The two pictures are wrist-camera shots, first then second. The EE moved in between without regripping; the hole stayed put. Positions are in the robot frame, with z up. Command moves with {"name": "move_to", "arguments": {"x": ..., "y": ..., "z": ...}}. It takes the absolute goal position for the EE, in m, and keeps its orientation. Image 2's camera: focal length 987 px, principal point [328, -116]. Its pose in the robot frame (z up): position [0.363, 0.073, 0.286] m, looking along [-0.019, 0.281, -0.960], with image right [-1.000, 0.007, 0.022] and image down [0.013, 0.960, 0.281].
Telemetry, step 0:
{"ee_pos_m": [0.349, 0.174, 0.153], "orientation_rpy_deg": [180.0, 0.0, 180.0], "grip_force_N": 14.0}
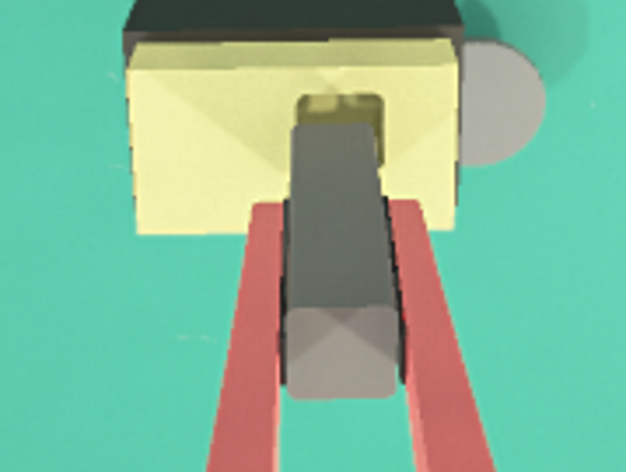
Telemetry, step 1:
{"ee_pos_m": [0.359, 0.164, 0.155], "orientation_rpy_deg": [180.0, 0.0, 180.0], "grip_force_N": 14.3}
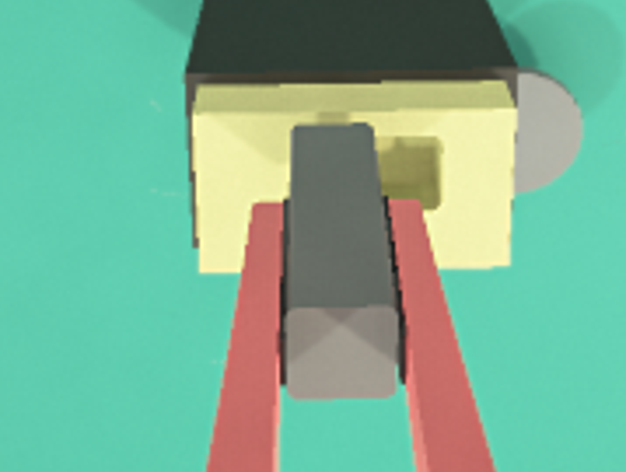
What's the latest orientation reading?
[180.0, 0.0, 180.0]
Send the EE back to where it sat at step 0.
{"name": "move_to", "arguments": {"x": 0.349, "y": 0.174, "z": 0.153}}
